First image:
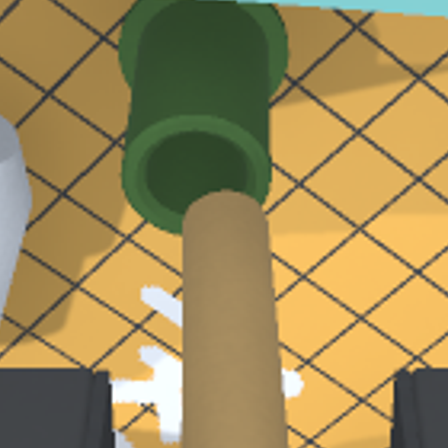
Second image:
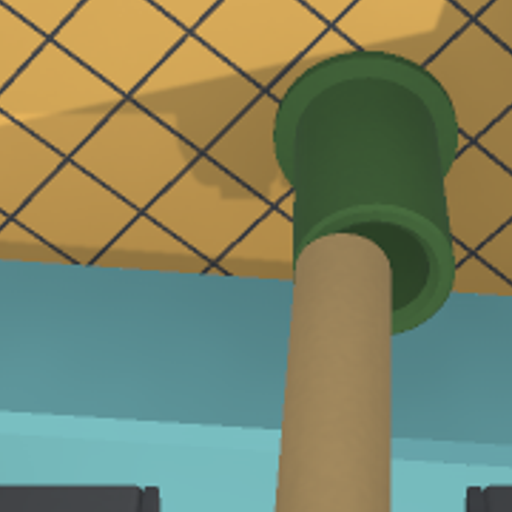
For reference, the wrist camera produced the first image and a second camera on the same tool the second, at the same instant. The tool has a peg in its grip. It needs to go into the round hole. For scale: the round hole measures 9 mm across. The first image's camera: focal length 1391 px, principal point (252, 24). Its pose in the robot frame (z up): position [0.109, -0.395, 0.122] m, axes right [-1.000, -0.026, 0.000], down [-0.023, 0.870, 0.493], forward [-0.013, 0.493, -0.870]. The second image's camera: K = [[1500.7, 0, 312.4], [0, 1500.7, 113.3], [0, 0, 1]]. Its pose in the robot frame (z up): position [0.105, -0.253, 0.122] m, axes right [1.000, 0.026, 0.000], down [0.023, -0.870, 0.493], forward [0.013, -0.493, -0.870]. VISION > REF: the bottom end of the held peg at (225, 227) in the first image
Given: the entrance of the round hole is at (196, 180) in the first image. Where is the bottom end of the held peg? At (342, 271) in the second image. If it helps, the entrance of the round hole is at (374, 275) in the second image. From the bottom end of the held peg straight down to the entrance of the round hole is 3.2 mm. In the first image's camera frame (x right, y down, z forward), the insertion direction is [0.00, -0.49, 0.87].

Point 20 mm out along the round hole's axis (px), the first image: (186, 338)
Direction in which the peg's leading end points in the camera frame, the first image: [-0.04, -0.45, 0.89]
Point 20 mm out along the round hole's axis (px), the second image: (384, 445)
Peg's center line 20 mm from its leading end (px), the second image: (335, 458)
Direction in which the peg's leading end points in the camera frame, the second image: [0.04, -0.53, 0.84]
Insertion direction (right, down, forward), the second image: [0.00, -0.49, 0.87]
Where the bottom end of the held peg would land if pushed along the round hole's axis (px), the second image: (342, 248)
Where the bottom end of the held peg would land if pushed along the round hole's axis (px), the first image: (226, 204)
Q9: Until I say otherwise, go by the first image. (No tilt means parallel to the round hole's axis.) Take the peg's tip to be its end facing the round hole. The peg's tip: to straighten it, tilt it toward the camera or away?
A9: Toward, by 2.9°.
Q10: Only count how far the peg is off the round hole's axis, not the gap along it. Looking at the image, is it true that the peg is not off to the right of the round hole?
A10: No
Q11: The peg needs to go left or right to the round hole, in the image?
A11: Left
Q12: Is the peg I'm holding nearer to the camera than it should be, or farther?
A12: It's farther than it should be.
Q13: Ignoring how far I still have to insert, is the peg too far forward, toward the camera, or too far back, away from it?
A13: It's too far back.
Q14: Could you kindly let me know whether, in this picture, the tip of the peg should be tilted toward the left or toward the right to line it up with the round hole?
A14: The tip should be tilted toward the right.
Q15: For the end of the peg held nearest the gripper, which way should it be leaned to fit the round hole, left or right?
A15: left
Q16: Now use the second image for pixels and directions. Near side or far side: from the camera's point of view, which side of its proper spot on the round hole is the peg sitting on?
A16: Near side
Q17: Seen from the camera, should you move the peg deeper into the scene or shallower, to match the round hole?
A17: Deeper
